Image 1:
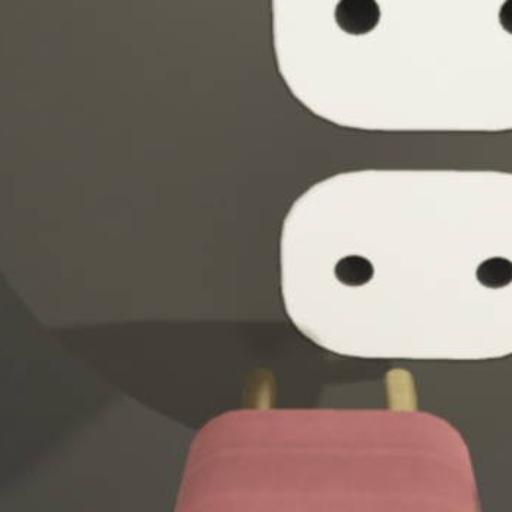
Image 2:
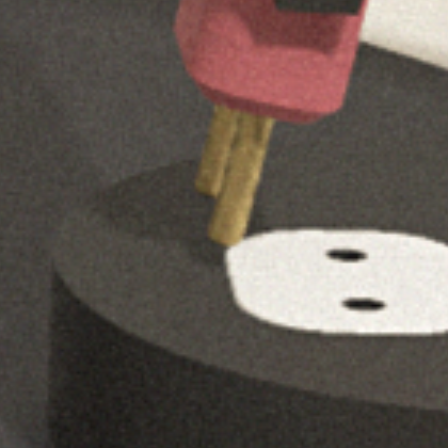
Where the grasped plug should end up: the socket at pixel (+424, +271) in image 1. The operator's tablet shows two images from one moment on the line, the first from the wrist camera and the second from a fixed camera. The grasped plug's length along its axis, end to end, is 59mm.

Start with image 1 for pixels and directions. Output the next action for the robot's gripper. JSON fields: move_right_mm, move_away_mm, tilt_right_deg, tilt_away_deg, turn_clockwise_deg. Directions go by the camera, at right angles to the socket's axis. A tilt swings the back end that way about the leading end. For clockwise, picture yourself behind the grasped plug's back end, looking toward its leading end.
{"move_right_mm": 13.7, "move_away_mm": -15.4, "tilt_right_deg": -1, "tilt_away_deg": 11, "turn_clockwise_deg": 0}

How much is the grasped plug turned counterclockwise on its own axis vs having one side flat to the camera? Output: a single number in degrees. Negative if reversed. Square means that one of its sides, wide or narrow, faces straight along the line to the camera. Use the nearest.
1.0
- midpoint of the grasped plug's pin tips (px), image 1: (329, 380)
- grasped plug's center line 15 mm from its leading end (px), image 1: (328, 452)
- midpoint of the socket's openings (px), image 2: (354, 279)
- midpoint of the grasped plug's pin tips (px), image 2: (216, 217)
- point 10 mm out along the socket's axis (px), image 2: (359, 202)
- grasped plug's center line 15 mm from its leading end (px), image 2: (245, 106)
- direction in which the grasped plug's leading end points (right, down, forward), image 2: [-0.23, 0.94, 0.25]
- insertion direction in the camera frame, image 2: [-0.03, 0.97, 0.26]
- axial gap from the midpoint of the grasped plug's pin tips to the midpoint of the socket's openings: 3.6 mm
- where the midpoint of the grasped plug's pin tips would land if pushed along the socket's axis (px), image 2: (215, 244)
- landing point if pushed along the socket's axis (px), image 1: (329, 361)
